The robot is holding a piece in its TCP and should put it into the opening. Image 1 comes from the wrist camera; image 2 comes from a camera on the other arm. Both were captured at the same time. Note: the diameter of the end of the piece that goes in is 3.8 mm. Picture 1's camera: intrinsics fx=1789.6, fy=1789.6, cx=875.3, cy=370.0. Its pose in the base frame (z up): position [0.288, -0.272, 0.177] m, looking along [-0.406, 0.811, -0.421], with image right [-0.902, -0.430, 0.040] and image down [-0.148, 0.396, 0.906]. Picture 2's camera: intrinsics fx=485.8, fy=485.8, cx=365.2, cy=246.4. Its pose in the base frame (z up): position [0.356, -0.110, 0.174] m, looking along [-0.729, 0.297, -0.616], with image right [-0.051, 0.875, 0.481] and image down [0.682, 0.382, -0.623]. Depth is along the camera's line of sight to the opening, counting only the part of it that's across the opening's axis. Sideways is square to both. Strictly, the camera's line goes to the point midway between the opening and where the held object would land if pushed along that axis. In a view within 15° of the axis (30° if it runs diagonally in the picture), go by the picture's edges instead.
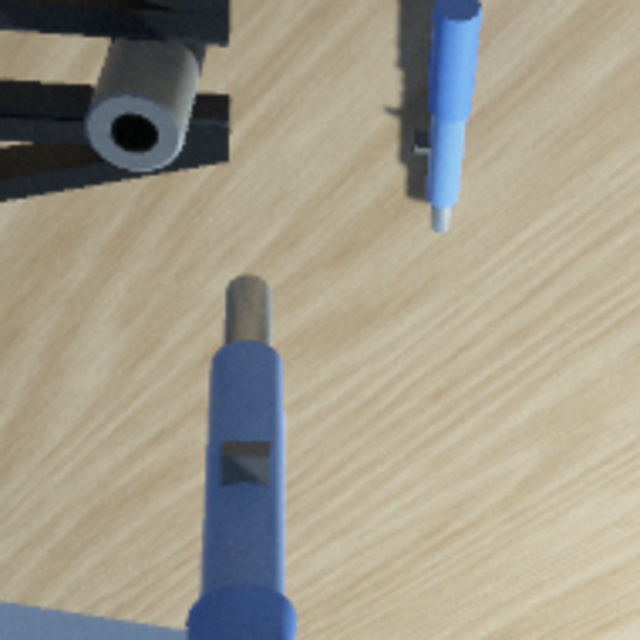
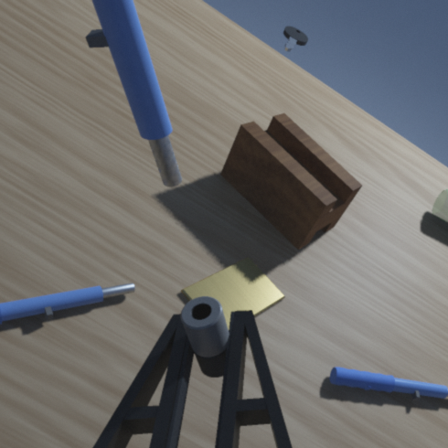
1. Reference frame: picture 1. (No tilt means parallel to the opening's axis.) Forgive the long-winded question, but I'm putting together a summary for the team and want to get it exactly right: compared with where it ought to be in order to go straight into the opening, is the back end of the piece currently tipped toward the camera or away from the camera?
Toward
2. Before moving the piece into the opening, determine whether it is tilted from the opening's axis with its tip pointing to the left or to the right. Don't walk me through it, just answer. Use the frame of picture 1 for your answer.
left
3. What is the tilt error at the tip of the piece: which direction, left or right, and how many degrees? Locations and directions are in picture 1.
Left, 5°
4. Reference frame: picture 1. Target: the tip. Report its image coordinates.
[248, 291]
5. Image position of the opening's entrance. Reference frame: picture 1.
[133, 133]
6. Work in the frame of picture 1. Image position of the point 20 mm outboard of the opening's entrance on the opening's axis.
[99, 250]
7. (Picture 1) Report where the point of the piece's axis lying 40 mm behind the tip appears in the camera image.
[242, 600]
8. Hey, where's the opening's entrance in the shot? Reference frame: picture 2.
[201, 311]
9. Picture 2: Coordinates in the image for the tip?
[172, 181]
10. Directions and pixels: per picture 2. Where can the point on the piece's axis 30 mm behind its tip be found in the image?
[123, 32]
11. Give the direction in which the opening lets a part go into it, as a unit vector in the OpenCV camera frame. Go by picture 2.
[-0.06, 0.68, 0.73]
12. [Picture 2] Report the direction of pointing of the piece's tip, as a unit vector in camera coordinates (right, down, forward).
[0.01, 0.74, 0.67]
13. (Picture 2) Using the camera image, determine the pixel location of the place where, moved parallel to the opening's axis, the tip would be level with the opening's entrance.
[198, 266]
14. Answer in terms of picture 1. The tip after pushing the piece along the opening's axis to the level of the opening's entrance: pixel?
[277, 129]
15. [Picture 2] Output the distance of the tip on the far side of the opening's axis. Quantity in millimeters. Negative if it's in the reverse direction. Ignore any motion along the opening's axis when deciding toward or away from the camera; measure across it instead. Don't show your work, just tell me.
13.7
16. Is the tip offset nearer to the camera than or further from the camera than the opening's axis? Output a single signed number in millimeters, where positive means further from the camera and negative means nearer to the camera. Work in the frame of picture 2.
13.7
